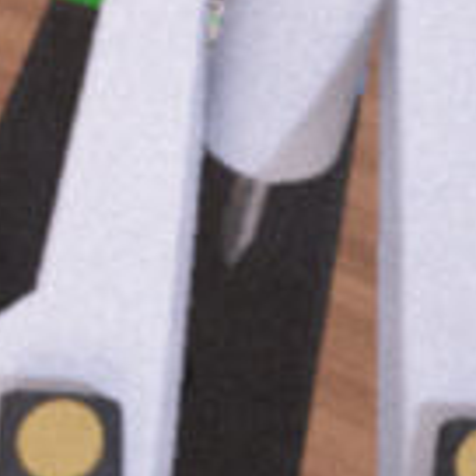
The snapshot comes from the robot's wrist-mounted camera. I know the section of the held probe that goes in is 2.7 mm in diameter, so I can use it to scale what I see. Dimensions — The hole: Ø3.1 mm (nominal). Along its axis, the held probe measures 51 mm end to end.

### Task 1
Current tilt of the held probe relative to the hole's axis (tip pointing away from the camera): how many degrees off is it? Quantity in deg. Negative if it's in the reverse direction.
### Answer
-4
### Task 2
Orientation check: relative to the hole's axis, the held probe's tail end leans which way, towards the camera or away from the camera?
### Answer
away
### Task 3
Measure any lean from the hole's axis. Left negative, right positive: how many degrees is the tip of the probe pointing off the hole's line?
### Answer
3°
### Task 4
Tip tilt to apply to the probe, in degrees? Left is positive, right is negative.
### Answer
+3°
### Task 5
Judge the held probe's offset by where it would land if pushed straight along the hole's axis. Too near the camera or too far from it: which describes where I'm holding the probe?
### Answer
Too near the camera.
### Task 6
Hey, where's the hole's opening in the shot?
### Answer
(176, 369)
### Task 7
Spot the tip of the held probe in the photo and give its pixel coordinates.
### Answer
(228, 264)
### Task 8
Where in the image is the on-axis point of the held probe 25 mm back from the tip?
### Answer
(297, 28)
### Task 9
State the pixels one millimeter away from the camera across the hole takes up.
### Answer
9.0
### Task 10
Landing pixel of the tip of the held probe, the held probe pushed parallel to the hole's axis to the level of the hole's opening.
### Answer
(181, 393)
